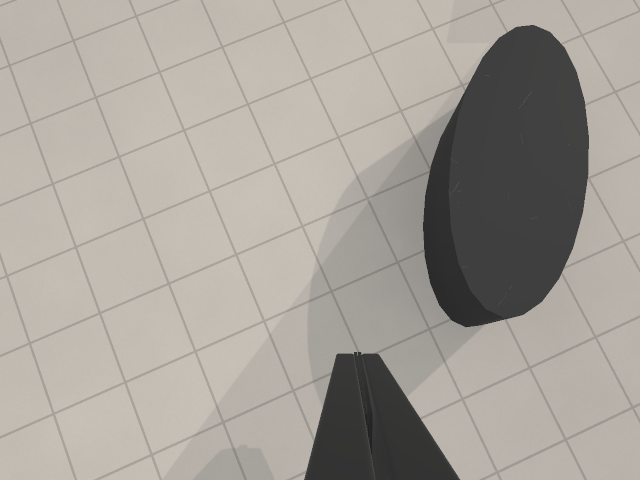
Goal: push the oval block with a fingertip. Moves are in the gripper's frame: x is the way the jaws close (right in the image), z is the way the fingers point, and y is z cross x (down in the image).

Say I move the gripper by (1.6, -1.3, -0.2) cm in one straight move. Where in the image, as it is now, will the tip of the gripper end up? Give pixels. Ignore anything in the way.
(416, 337)

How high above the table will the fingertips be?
3.9 cm

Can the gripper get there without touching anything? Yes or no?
Yes

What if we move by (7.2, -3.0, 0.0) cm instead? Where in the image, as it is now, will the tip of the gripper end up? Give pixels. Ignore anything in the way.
(628, 273)

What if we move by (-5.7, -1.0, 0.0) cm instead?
(149, 344)

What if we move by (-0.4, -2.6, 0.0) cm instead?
(341, 288)

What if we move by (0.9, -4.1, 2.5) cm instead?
(384, 219)

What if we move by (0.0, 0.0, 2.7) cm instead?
(352, 346)
